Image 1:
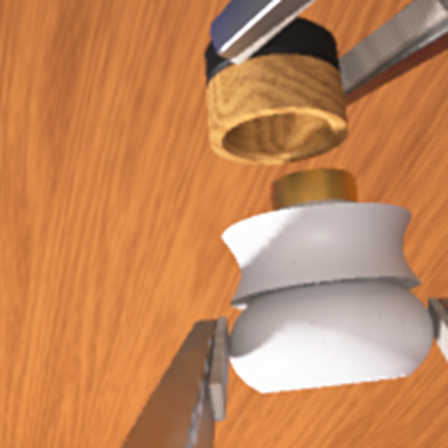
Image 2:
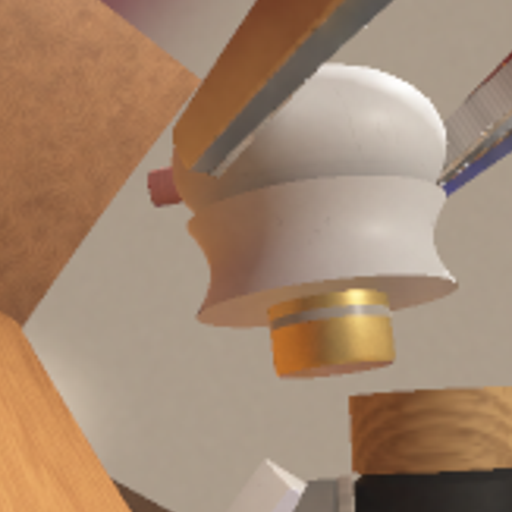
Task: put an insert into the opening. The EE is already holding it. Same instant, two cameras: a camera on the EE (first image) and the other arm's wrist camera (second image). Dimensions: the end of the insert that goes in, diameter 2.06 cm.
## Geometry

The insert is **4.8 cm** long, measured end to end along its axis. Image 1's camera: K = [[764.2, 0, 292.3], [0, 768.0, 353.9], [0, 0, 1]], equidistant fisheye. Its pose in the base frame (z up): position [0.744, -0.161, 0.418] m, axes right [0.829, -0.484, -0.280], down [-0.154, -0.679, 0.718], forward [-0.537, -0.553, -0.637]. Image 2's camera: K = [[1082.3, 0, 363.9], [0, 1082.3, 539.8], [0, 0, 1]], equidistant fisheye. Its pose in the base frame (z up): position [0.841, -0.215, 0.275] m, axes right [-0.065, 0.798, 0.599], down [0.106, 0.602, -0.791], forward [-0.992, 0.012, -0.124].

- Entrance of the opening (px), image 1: (279, 138)
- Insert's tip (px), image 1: (312, 180)
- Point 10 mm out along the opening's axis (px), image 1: (283, 180)
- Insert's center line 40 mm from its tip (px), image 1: (331, 348)
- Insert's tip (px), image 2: (336, 370)
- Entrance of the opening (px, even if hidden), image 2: (440, 391)
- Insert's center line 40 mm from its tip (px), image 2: (307, 145)
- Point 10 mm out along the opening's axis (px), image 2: (437, 331)
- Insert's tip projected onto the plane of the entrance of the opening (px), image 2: (337, 397)
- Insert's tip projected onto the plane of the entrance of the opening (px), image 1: (310, 162)

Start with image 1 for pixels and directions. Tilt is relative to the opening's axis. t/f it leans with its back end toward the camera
false

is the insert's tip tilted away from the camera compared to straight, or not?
no

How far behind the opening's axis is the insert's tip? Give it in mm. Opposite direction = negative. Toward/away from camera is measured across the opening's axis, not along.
+16

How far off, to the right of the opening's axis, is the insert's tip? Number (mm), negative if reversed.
+6

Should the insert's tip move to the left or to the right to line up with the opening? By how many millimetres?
Left, 6 mm

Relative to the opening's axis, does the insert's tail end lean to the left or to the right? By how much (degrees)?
Right, 1 degree

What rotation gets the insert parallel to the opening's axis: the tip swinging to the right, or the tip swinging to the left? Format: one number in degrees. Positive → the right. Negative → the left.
+1
